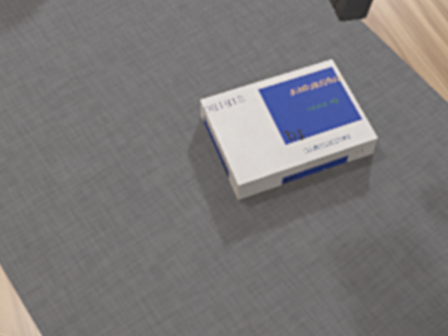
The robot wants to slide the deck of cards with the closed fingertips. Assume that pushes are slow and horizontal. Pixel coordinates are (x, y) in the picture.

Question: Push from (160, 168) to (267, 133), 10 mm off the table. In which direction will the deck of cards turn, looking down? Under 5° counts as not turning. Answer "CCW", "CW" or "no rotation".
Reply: no rotation
